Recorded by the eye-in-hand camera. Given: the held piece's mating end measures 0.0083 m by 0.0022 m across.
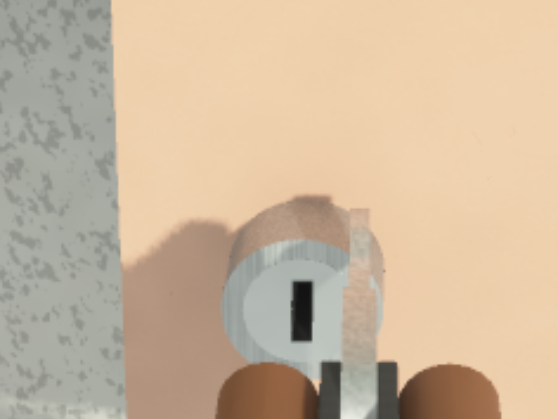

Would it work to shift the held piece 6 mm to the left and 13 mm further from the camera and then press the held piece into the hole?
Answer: No. Tilt the held piece's rear end 2° nearer to the camera, pivoting on its tip. Then make that move, and guide it straight in.
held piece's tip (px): (359, 217)
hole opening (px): (302, 311)
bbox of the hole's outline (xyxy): [291, 279, 313, 342]
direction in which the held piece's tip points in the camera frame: [-0.01, -0.39, 0.92]
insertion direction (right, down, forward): [0.01, -0.35, 0.93]
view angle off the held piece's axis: 31°
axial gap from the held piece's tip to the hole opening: 0 mm
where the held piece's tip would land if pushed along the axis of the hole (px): (359, 216)
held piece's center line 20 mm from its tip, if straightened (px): (354, 307)
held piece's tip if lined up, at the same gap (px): (301, 312)
